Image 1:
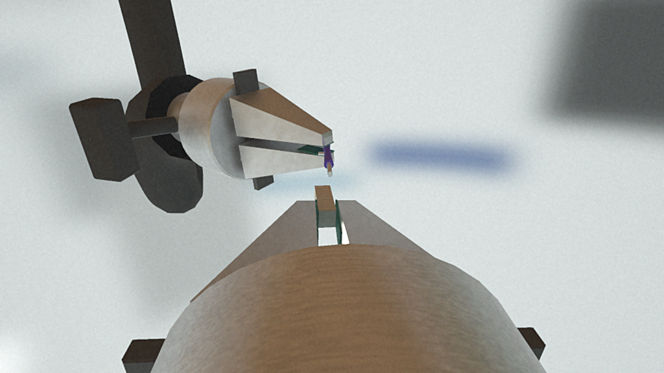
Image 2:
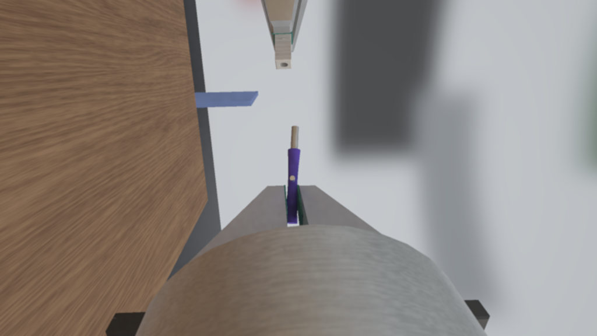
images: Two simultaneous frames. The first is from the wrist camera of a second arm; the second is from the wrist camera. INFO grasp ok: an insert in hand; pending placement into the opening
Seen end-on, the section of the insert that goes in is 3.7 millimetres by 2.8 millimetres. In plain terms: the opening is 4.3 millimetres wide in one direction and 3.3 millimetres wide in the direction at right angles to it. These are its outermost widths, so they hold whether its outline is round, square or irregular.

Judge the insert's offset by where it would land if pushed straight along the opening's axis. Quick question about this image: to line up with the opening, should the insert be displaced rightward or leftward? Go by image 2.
It should be displaced leftward.
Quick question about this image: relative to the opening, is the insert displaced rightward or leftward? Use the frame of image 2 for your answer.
It's displaced rightward.
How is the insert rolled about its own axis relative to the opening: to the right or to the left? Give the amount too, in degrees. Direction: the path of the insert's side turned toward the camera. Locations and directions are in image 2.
Can't tell exactly from this view: probably between 16 degrees left and 17 degrees right. A closer look or another angle would help.
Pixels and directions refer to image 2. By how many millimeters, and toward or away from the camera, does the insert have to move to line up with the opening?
7 mm toward the camera.
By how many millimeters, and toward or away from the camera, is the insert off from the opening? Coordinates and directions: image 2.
7 mm away from the camera.
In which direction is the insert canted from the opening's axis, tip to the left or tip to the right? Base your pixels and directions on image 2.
right
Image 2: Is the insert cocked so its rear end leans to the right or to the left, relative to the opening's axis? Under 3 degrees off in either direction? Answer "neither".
left
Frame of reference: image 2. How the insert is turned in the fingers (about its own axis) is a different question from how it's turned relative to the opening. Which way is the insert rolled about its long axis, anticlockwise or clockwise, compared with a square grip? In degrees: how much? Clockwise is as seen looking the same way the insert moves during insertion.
Unclear from this view: somewhere between 10 degrees clockwise and 23 degrees anticlockwise. A closer look or another angle would help.
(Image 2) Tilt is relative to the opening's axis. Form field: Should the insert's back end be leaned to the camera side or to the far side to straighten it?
The back end should be leaned 3° to the camera side.
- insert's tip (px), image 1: [330, 174]
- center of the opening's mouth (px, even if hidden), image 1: [322, 192]
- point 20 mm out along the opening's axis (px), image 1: [318, 175]
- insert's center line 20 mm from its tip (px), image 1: [328, 159]
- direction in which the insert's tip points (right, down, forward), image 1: [0.06, 0.50, -0.86]
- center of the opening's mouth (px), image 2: [283, 65]
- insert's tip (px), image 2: [295, 126]
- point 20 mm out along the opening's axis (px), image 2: [284, 98]
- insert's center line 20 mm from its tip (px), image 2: [293, 164]
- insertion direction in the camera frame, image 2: [-0.03, -0.94, 0.34]
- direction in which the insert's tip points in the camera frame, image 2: [0.04, -0.96, 0.29]
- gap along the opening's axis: 32 mm
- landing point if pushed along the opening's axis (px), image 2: [293, 73]
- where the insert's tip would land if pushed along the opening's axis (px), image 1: [337, 201]
